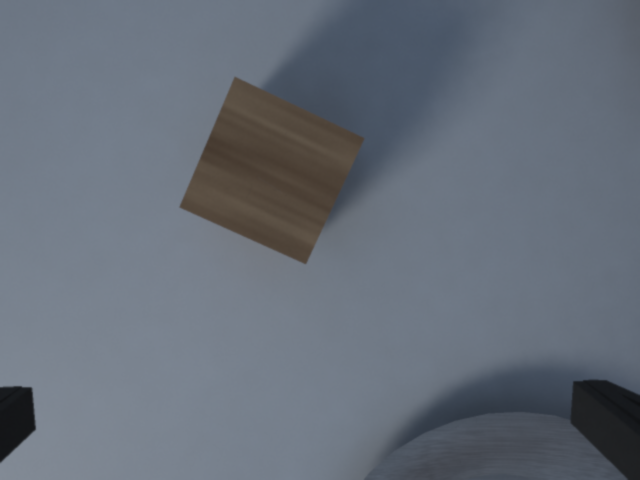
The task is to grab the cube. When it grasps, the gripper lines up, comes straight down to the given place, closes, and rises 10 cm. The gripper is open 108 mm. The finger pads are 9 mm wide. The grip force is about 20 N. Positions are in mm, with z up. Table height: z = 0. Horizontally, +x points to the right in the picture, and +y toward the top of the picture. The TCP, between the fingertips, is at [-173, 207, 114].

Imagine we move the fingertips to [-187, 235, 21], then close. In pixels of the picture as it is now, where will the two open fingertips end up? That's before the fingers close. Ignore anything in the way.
[128, 221] and [415, 219]

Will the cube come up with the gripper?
No
